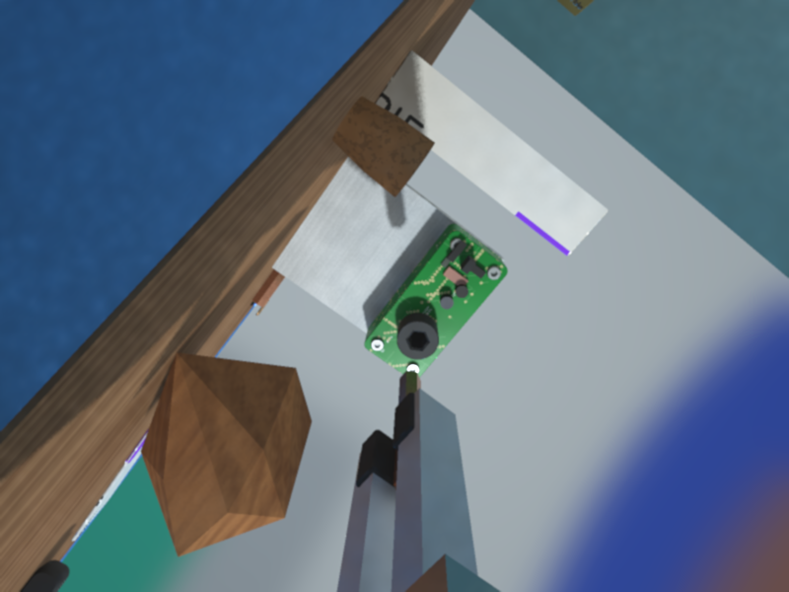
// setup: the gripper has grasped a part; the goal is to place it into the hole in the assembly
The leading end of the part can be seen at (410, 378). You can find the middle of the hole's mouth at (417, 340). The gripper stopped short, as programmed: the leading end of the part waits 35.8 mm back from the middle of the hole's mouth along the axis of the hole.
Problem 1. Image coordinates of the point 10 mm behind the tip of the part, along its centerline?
(410, 391)
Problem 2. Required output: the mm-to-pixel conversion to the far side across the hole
2.1
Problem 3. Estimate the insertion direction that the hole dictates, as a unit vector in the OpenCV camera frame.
[0.04, -0.31, 0.95]
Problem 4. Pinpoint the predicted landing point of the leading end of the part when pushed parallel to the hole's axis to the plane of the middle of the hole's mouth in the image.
(410, 342)
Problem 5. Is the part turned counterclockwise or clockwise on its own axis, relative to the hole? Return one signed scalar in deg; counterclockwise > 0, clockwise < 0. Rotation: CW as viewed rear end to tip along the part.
-2
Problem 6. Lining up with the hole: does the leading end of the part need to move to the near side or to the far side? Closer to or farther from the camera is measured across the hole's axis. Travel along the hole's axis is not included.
near side
